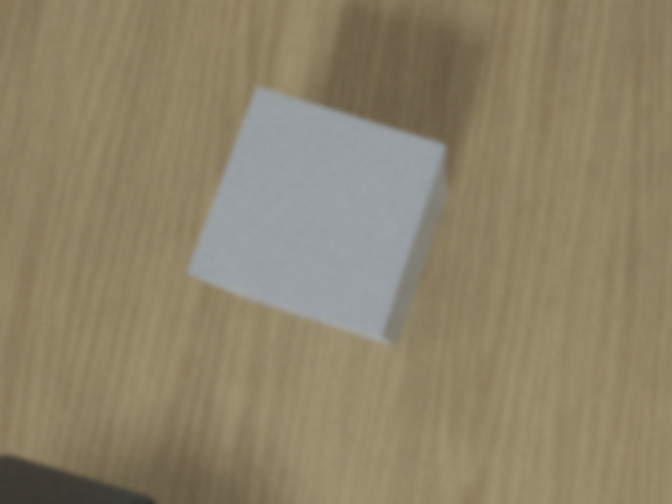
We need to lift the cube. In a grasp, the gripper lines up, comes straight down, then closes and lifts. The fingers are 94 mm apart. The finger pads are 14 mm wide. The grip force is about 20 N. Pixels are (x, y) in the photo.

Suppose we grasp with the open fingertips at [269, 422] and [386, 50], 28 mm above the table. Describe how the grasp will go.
It's held firmly, and lifts cleanly.
